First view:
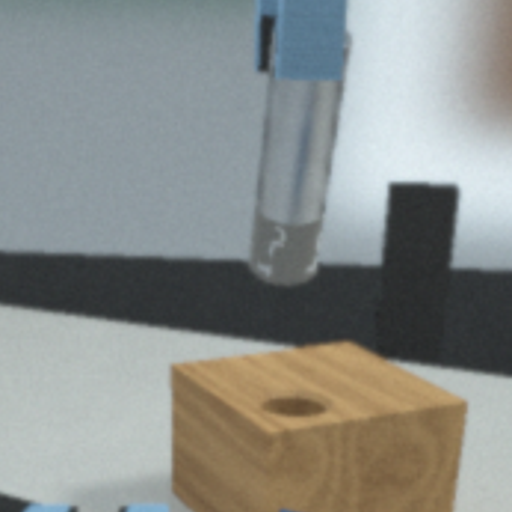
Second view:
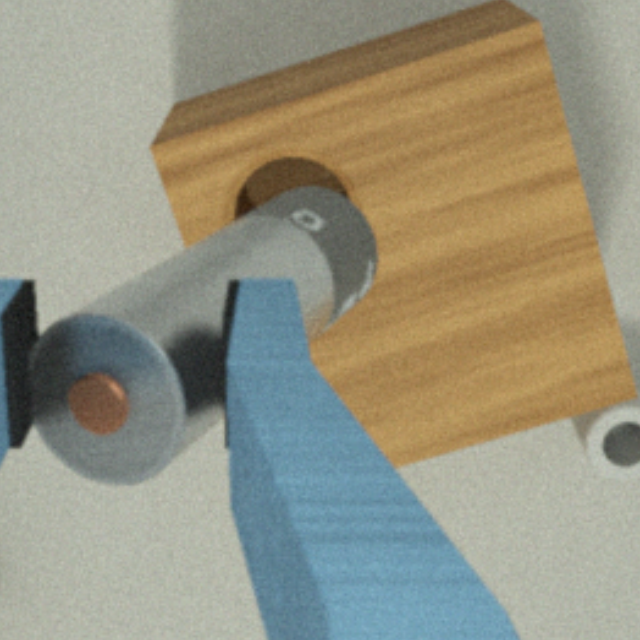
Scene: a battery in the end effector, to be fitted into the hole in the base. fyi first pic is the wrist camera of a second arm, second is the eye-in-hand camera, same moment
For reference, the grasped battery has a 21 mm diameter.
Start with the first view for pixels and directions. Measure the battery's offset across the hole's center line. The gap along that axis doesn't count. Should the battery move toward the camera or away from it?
toward

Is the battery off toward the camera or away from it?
away

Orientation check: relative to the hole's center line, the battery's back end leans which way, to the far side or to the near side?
near side

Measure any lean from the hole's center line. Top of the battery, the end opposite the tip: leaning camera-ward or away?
Camera-ward

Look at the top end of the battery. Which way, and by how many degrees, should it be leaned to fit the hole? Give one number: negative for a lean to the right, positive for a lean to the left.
+4°

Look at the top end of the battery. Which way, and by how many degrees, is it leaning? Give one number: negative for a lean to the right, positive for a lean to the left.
-4°

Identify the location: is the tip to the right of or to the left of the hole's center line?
left
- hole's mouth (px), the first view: (293,402)
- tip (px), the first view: (282,266)
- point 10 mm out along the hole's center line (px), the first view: (294,373)
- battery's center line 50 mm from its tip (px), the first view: (303,108)
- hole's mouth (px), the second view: (292,217)
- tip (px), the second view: (316,251)
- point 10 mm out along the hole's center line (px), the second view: (292,230)
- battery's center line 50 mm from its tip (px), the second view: (178,348)
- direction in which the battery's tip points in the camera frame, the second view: [0.36, -0.30, 0.88]
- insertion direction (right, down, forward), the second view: [0.00, -0.32, 0.95]
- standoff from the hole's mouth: 43.2 mm
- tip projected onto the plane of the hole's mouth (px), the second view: (314,191)
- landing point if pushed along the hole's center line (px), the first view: (276,399)

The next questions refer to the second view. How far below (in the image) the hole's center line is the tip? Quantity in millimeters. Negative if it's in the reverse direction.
-5.0

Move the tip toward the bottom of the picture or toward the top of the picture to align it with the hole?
down

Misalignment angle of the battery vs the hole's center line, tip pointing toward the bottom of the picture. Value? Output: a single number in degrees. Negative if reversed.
0
